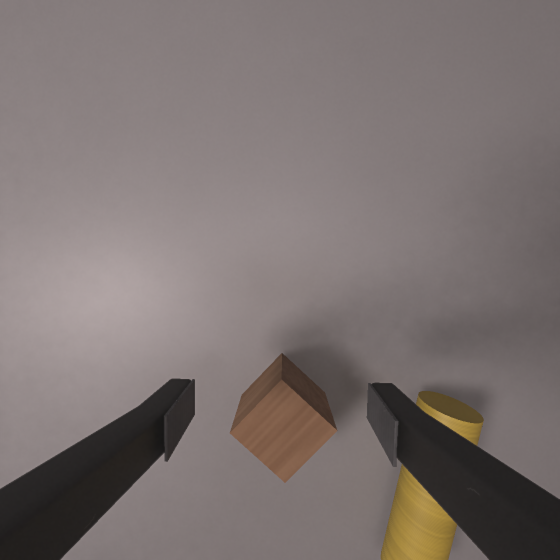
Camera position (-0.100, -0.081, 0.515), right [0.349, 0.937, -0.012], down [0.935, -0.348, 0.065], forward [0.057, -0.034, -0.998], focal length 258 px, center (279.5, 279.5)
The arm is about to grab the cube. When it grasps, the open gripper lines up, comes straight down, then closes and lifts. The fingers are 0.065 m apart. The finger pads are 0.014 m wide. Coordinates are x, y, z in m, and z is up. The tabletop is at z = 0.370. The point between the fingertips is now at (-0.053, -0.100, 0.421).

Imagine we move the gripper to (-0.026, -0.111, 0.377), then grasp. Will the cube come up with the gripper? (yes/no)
yes

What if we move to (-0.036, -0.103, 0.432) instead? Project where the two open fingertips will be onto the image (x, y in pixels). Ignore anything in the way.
(193, 460) and (385, 465)
